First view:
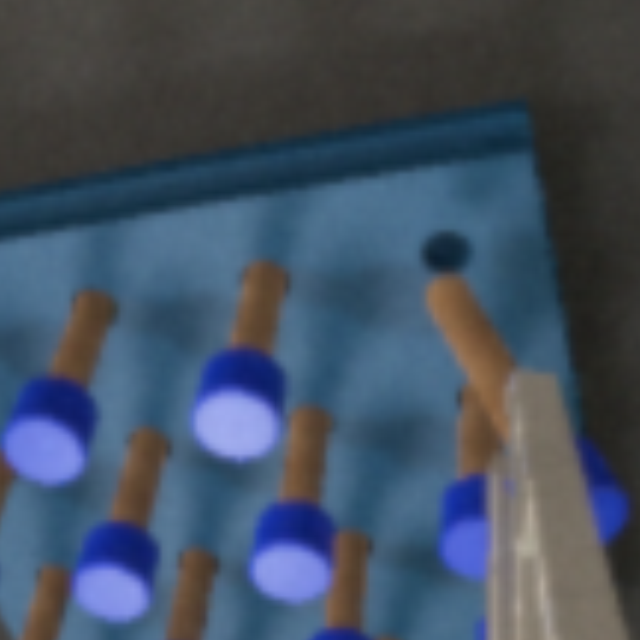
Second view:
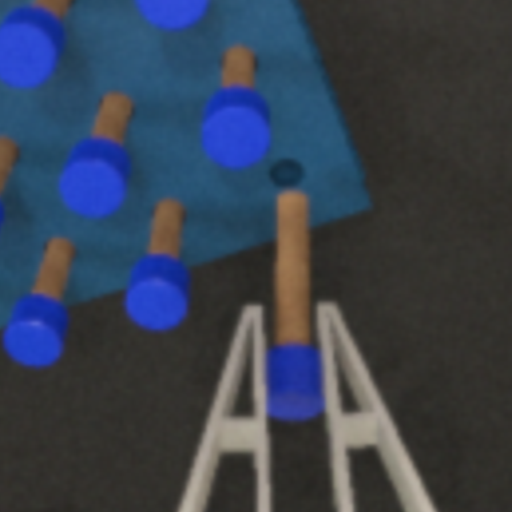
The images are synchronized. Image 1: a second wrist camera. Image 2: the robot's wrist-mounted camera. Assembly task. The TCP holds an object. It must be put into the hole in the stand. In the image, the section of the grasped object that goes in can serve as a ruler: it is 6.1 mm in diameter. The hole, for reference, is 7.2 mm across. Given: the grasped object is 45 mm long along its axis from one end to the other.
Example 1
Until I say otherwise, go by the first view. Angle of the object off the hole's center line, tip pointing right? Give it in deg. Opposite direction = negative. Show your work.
Tip at (445, 291)
20 mm back along its center line: (501, 386)
If it were straight, that would be at (443, 381)
The difference has a component of 58.6 px right
At about 8.06 px/mm, that's 58.6 / 8.06 = 7.3 mm
Its back end leans asin(7.3 / 20) = 21° that way, so its tip points left
=> -21

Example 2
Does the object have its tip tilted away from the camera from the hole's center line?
No

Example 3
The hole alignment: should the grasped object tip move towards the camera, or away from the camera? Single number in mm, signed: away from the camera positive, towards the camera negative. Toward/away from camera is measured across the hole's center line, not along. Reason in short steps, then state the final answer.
The first view: tip at (445, 291), hole at (447, 253)
The second view: tip at (292, 199), hole at (286, 174)
Let g be the gap along the axis, d the offset away from the first view's camera, and s the offset to the right in the first view
s ≈ -0.1 mm
In the first view it looks 5.1 mm out along the axis: 0.54 g + 0.84 d = 5.1
In the second view it looks 0.9 mm across the axis (right is positive): -1.0 d + 0.09 s = 0.9
Solving: g = 10.9 mm, d = -0.9 mm
=> 0.9

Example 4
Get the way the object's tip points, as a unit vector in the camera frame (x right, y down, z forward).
[-0.38, -0.59, 0.71]

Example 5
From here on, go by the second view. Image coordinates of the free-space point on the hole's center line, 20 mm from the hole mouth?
(289, 225)

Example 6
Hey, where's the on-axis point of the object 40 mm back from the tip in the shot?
(293, 381)

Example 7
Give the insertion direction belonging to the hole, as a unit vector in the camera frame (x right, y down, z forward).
[-0.02, -0.53, 0.85]

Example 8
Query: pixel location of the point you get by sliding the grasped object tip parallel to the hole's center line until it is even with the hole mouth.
(290, 173)

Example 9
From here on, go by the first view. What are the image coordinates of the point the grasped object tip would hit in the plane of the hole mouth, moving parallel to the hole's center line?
(446, 248)
